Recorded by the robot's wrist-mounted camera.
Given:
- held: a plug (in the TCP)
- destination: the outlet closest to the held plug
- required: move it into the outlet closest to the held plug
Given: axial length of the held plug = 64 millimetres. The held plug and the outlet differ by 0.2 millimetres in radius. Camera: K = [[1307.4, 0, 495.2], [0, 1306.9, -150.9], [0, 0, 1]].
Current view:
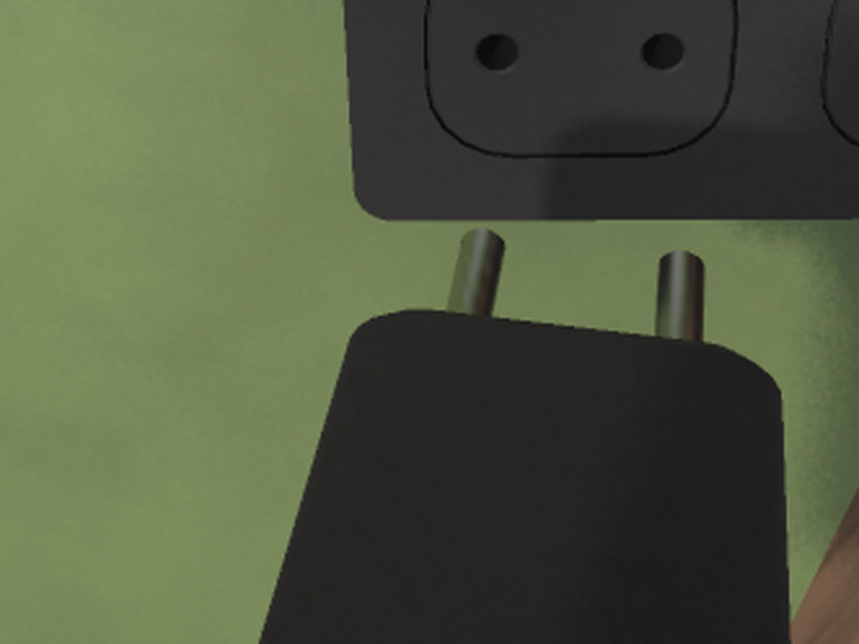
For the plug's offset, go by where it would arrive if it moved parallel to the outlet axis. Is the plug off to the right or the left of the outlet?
It's off to the left.

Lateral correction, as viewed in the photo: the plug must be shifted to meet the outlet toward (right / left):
Right

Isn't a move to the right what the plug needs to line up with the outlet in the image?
Yes

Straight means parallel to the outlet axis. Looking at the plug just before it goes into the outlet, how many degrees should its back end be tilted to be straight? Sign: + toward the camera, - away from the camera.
+8°

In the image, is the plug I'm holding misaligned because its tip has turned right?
Yes

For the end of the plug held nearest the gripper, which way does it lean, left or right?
left

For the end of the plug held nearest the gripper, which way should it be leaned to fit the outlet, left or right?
right

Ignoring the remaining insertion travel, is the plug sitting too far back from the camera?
Yes.

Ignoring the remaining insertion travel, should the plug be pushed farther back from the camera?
No.

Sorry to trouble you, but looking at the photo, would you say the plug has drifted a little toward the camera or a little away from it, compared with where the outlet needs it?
away
